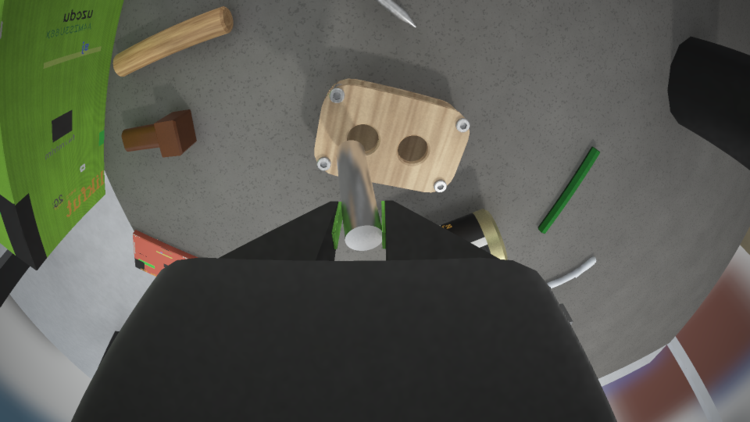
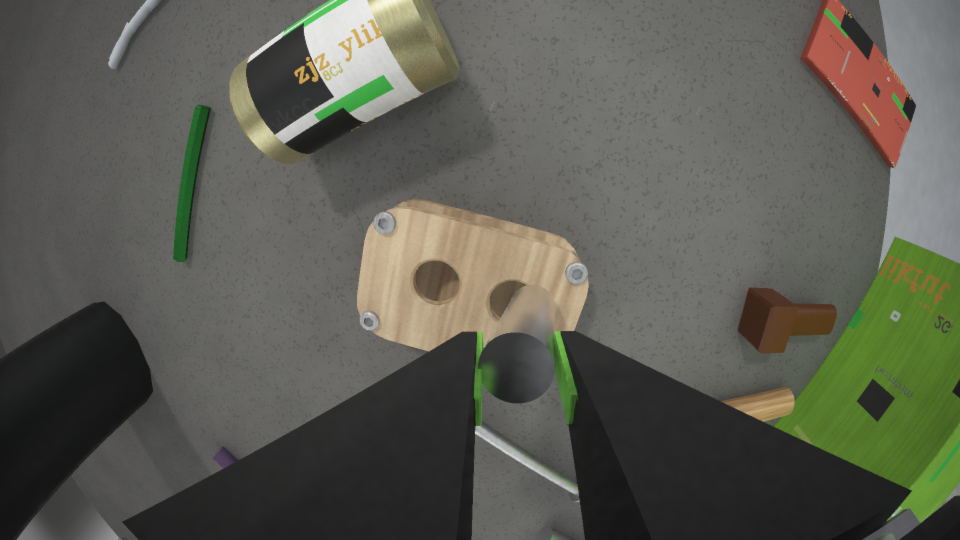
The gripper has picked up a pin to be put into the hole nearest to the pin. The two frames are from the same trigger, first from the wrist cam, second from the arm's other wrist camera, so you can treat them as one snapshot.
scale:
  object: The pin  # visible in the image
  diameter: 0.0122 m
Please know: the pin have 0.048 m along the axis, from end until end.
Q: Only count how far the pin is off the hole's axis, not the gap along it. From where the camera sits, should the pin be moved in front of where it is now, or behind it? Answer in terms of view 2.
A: behind
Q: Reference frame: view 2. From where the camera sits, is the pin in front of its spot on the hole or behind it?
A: in front
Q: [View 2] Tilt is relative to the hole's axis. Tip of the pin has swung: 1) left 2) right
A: 2
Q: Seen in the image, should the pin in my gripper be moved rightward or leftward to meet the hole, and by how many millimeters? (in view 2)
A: Leftward, 5.6 mm
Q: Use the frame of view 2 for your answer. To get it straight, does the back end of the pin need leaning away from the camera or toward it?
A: Away from the camera
